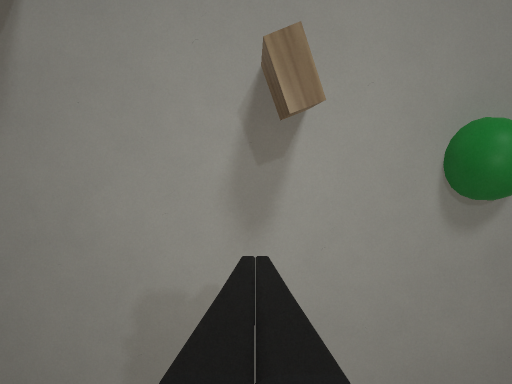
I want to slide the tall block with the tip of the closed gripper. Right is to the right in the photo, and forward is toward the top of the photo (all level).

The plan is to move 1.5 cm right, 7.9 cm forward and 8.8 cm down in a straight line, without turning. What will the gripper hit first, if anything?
The tall block
